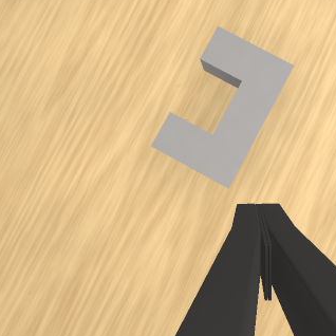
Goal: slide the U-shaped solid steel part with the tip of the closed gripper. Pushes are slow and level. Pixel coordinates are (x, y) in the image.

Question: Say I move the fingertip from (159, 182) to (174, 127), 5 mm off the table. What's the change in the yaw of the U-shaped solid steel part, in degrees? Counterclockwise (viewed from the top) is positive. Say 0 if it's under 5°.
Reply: -18
